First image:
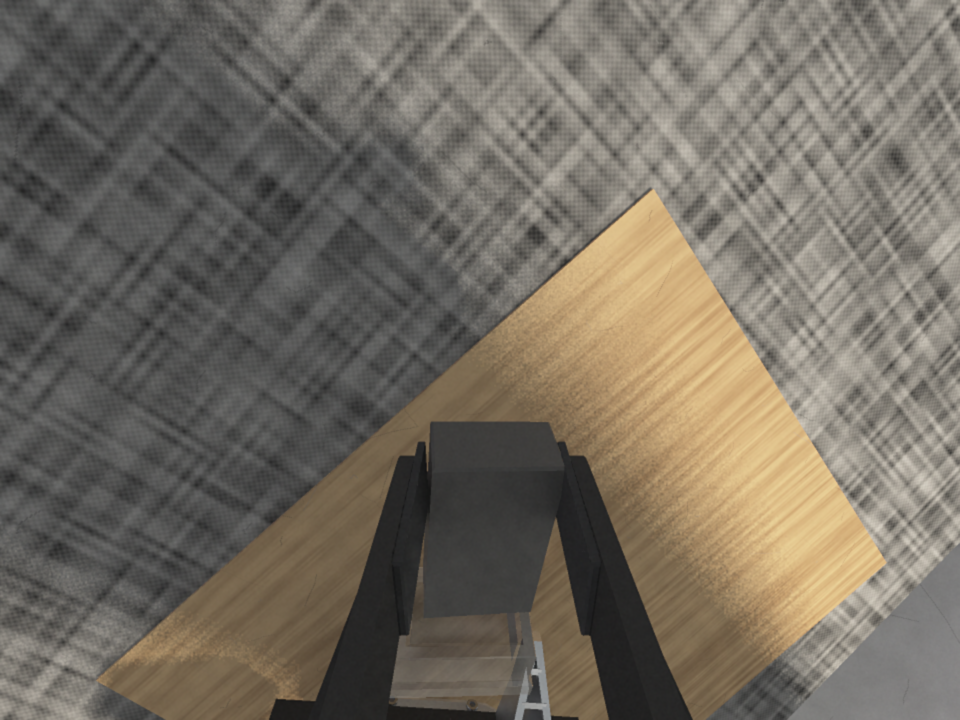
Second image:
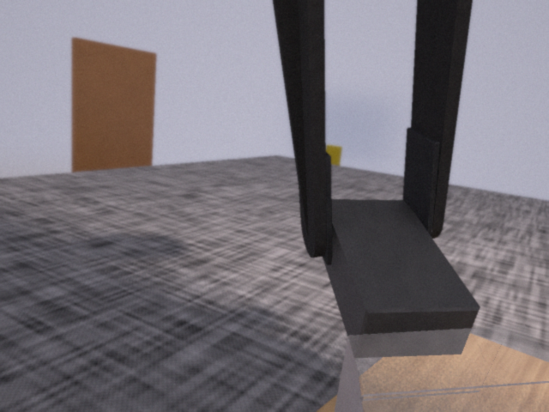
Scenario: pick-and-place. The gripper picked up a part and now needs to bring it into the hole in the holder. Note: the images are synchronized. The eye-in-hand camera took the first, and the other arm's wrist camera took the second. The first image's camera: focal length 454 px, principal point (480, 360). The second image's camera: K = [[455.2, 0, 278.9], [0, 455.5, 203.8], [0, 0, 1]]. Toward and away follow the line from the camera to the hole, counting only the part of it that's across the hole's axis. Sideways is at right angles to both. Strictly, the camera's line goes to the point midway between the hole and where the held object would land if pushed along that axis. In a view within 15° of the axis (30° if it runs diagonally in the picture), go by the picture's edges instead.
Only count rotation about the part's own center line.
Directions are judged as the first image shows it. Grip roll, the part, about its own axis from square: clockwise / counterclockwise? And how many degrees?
Counterclockwise, 7°

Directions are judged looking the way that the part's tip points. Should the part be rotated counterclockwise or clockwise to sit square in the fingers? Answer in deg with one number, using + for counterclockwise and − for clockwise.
-7

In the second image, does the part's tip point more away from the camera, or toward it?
Toward
